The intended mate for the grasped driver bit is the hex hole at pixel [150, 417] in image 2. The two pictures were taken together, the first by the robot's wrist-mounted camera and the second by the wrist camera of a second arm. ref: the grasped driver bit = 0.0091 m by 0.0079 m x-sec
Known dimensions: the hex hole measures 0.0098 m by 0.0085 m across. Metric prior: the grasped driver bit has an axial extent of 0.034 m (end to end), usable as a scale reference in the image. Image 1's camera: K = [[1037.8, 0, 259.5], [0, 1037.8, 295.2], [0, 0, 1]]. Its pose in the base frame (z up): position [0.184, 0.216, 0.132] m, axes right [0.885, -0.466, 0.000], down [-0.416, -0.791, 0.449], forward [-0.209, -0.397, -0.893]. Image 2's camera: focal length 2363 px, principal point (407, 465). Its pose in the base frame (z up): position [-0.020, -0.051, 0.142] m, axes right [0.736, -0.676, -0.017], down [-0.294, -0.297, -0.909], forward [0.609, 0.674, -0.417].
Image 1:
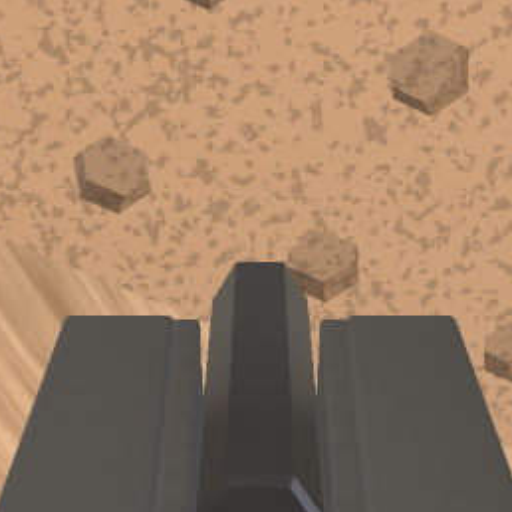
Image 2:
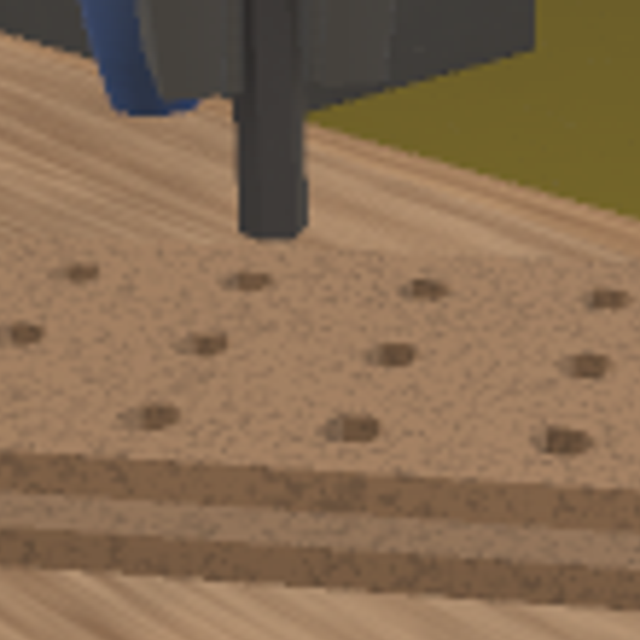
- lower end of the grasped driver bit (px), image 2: (274, 233)
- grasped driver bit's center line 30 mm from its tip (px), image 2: (264, 3)
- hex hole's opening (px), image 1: (112, 175)
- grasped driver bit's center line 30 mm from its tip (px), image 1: (259, 488)
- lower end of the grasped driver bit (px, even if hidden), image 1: (259, 297)
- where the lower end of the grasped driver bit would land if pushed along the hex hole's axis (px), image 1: (259, 201)
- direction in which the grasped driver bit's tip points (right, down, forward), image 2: [0.02, 0.91, 0.42]
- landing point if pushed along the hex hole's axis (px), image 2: (282, 411)
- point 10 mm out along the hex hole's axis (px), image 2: (145, 347)
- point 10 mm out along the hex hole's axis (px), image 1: (100, 207)
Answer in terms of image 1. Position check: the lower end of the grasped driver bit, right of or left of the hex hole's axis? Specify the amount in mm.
right, 18 mm
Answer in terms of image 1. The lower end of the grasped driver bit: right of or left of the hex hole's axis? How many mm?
right, 18 mm
